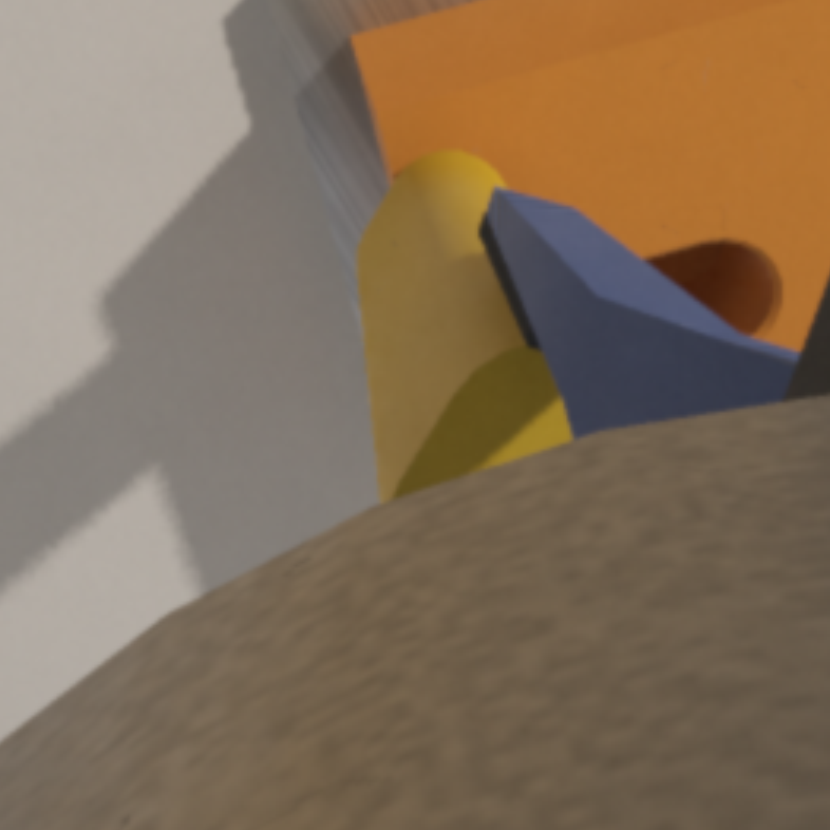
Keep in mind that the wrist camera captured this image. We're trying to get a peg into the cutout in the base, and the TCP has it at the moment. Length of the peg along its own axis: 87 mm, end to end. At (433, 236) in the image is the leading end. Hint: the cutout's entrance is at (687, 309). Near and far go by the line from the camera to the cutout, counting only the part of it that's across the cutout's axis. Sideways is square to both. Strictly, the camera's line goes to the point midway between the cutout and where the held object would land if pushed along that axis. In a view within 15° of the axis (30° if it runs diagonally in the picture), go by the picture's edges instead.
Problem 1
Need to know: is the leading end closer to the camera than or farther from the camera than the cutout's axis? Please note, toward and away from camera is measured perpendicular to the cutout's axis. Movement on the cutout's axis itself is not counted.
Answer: closer
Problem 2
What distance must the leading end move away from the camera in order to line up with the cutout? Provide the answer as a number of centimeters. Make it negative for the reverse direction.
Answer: 2.36
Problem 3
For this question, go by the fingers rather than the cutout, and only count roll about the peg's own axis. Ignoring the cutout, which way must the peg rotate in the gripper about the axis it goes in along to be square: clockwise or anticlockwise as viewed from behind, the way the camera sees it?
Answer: anticlockwise
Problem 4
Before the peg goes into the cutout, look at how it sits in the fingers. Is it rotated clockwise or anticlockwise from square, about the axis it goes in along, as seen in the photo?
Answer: It's rotated clockwise from square.
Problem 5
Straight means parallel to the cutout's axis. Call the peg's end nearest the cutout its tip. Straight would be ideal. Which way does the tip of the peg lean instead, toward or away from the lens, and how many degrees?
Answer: Away from the lens, 14°
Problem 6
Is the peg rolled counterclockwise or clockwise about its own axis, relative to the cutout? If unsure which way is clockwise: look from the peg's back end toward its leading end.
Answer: counterclockwise
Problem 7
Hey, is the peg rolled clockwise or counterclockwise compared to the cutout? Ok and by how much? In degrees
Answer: counterclockwise, 45 degrees
